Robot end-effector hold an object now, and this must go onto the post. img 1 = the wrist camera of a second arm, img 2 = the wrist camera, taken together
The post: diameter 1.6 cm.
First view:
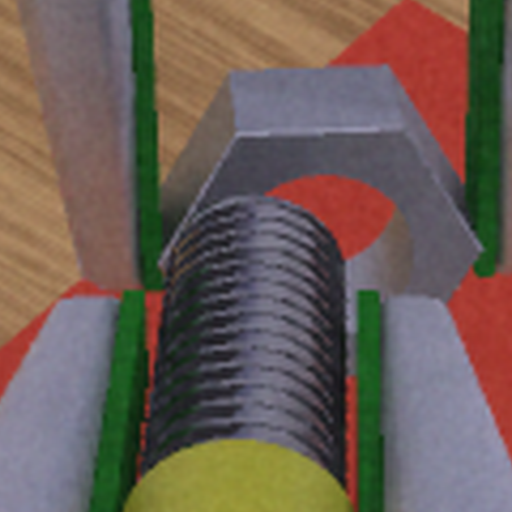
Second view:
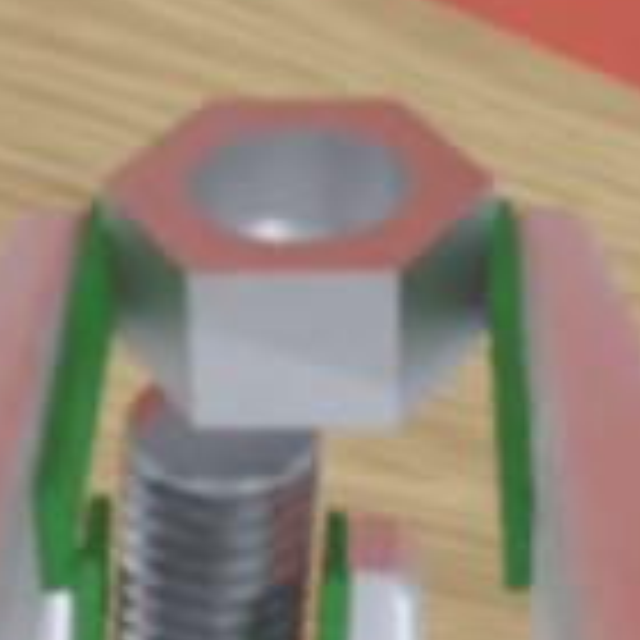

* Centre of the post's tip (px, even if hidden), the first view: (256, 270)
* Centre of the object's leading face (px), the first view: (321, 259)
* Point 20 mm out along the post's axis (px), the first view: (262, 162)
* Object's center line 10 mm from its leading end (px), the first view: (313, 208)
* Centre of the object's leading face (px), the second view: (302, 332)
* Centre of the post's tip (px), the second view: (223, 420)
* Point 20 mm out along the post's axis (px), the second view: (236, 204)
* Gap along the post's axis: 6.9 mm
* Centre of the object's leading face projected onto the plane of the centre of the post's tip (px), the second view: (296, 403)
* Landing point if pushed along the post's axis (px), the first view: (320, 298)
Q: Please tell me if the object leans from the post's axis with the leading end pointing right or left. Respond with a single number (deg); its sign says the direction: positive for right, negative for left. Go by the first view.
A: 5
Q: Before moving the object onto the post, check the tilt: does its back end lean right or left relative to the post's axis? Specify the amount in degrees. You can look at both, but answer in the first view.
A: 5° left
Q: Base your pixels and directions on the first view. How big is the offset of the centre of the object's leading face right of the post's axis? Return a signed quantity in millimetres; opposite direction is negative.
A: 5.7
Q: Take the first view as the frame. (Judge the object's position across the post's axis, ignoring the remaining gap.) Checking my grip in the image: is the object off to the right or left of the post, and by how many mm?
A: Right, 5.7 mm
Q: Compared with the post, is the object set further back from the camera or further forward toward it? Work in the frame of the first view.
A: Further back
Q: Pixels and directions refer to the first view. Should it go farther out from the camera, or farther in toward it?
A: Farther in toward the camera, 2.6 mm.
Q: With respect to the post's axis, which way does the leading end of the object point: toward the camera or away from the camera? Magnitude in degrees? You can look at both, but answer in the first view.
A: 2° toward
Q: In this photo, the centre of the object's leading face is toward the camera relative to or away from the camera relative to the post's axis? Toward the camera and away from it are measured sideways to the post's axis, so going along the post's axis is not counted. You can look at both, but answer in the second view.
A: Away
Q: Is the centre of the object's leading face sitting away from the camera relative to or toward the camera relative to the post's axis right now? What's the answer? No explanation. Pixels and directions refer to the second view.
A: Away
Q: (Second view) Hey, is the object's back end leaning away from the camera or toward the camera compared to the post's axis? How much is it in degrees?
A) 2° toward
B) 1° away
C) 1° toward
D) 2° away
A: D
